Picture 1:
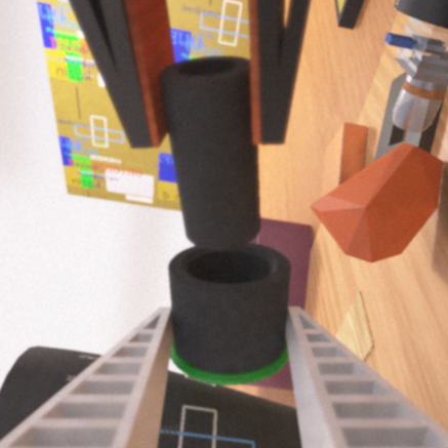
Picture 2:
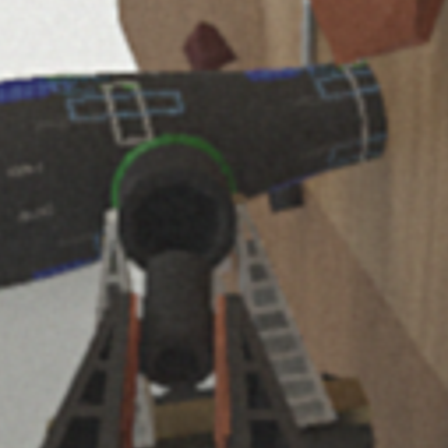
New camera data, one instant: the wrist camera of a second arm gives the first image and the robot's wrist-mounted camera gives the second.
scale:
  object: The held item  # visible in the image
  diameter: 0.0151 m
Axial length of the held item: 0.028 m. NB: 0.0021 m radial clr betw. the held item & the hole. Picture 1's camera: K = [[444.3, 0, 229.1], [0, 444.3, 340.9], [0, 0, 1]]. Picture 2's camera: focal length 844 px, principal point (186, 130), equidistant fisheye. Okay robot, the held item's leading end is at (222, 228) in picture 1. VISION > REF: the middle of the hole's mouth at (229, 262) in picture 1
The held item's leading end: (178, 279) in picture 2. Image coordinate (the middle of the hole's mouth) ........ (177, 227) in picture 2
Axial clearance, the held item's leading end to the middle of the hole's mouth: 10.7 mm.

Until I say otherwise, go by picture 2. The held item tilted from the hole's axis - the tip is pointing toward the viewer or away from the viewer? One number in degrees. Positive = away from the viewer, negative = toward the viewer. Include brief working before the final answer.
If it were straight, the held item would be seen about 24° from end-on
It's seen about 36° from end-on
Its tail end leans 36 - 24 = 12° away from the viewer, so its tip points toward the viewer
So: -12
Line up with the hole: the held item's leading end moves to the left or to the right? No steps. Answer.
Right
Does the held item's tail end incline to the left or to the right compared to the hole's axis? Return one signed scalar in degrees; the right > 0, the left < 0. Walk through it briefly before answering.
Tip at (178, 279)
20 mm back along its center line: (177, 337)
If it were straight, that would be at (182, 321)
The difference has a component of 7.0 px to the left
At about 5.09 px/mm, that's 7.0 / 5.09 = 1.4 mm
Its tail end leans asin(1.4 / 20) = 4° that way, so its tip points to the right
So: -4
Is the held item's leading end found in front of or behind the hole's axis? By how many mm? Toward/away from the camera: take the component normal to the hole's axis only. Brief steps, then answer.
Picture 2: tip at (178, 279), hole at (177, 227)
Picture 1: tip at (222, 228), hole at (229, 262)
Let g be the gap along the axis, d the offset away from picture 2's camera, and s the offset to the right in picture 2
s ≈ -1.0 mm
In picture 2 it looks 11.3 mm out along the axis: 0.36 g + 0.93 d + 0.01 s = 11.3
In picture 1 it looks 6.6 mm out along the axis: 0.92 g - 0.4 d - 0.01 s = 6.6
Solving: g = 10.7 mm, d = 8.0 mm
So: 8.0 mm behind
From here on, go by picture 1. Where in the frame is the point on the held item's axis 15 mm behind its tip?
(215, 152)
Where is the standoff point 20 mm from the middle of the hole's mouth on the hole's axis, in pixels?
(229, 170)
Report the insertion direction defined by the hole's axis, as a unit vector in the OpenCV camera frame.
[0.00, 0.83, 0.55]
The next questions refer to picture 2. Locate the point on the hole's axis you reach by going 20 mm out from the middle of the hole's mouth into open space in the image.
(181, 261)
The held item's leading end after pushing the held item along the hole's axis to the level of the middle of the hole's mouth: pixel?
(176, 260)
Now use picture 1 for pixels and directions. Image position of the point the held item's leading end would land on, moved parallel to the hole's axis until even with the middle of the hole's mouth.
(223, 277)
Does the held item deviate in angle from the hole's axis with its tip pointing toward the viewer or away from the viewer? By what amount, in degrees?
11° away
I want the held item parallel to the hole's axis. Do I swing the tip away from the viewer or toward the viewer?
Toward
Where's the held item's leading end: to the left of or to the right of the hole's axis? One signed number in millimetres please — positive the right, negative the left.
-1.4
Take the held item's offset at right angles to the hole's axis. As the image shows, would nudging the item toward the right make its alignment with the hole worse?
No
